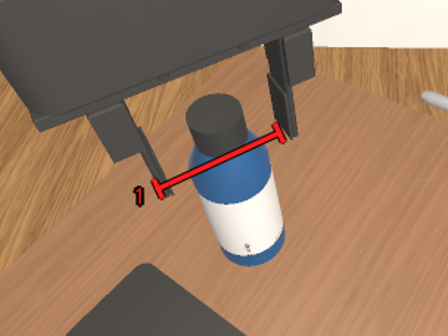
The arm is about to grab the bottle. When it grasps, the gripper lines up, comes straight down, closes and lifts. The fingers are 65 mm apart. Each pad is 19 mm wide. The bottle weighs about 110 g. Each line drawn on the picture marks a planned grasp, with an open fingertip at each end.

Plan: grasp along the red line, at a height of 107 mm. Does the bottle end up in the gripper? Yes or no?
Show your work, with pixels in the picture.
Open fingertips: [158, 188] and [279, 132]
Way in: clear.
The fingers overlap it by 14 mm from their tips.
They only catch its edge, so the first finger pushes it aside.
Answer: No
